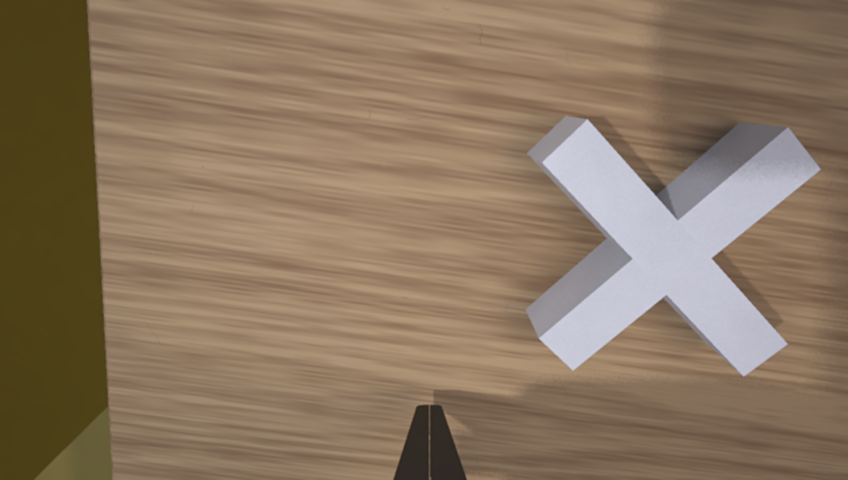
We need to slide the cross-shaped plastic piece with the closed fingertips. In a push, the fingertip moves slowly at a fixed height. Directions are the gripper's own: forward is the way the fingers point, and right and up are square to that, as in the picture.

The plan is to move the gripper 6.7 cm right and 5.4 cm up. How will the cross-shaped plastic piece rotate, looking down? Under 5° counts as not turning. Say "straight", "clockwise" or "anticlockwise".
straight
